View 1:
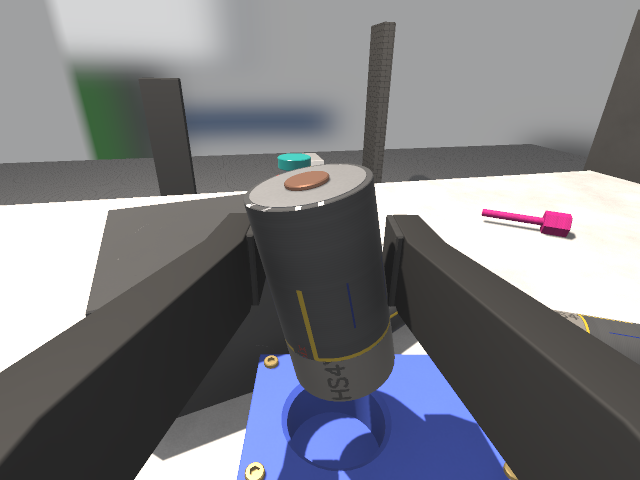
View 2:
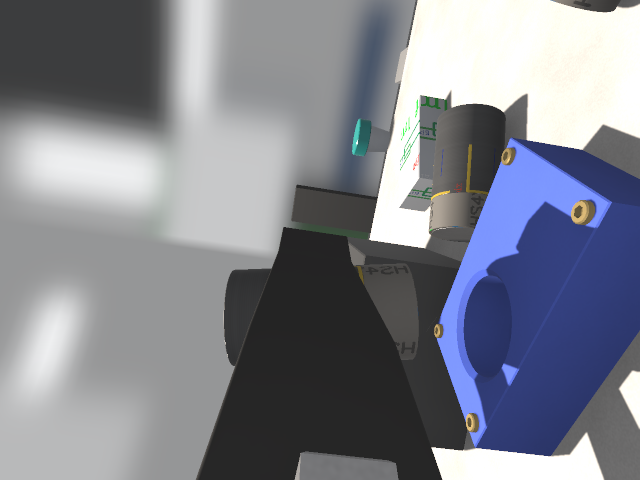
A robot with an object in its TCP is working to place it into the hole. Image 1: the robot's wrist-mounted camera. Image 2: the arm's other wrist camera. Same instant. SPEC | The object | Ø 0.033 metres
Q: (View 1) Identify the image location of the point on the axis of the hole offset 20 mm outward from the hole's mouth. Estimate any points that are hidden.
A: x=338, y=374

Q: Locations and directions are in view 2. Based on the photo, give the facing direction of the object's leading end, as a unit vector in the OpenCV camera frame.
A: [1.00, -0.04, 0.00]

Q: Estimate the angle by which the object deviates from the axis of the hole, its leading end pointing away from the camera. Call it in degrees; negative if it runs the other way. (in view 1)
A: +2.6

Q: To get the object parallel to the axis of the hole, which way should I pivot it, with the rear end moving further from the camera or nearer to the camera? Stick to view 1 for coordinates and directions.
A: further

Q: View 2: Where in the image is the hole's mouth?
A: x=480, y=324

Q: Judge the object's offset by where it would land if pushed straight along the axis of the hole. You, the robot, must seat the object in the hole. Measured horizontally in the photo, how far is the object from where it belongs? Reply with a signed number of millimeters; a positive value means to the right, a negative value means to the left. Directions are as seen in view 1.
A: +1.7 mm

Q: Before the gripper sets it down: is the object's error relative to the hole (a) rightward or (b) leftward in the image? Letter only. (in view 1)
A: a

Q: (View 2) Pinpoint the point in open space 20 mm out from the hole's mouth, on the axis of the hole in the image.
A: x=426, y=316

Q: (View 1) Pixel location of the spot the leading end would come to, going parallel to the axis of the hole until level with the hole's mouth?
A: x=340, y=415

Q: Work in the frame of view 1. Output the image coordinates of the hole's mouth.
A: x=336, y=415

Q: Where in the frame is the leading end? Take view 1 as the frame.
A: x=344, y=358

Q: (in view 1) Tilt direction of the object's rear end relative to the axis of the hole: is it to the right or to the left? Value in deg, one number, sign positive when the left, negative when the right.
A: +11.1

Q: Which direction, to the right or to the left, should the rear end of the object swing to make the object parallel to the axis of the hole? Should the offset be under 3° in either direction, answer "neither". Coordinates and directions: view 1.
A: right

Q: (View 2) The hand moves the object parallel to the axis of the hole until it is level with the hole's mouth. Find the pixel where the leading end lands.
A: x=482, y=320

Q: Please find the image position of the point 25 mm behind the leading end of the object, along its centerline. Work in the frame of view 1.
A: x=331, y=297

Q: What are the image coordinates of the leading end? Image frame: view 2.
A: x=408, y=310

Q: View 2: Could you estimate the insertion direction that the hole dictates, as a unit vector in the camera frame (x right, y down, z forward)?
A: [0.99, 0.15, 0.07]

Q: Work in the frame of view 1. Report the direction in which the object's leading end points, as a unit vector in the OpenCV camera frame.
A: [0.18, 0.88, 0.45]
